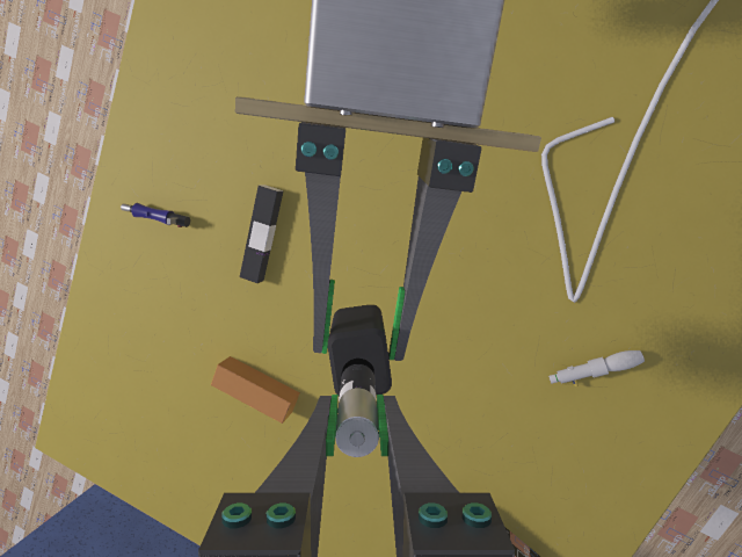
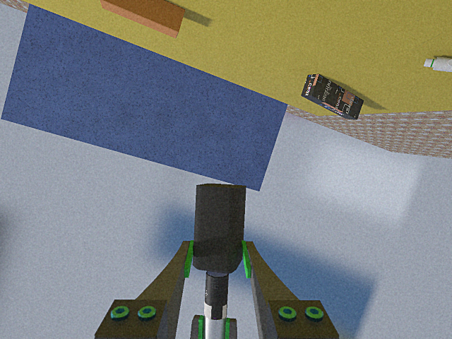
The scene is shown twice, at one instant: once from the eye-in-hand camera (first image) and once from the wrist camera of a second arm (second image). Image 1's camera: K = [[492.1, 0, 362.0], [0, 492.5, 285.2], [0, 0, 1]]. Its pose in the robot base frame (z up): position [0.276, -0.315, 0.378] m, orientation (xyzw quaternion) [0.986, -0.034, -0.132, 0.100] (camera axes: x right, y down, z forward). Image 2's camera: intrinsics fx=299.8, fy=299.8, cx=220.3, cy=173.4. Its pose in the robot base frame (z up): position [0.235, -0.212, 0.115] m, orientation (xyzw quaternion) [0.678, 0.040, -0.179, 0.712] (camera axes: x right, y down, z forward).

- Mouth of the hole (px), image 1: (358, 374)
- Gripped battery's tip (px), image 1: (358, 379)
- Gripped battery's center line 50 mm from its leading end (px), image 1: (357, 437)
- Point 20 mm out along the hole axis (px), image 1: (358, 392)
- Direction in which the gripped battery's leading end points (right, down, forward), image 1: [0.00, -0.19, 0.98]
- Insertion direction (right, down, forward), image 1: [0.00, -0.19, 0.98]
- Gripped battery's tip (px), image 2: (217, 272)
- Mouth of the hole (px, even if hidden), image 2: (218, 262)
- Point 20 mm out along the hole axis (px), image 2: (216, 294)
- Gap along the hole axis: 6.5 mm
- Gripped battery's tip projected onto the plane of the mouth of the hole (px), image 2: (218, 262)
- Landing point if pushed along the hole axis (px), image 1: (358, 374)
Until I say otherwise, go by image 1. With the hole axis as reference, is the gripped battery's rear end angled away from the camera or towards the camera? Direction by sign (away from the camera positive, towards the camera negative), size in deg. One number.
0.0
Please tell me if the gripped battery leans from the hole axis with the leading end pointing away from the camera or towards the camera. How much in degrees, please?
0.0°
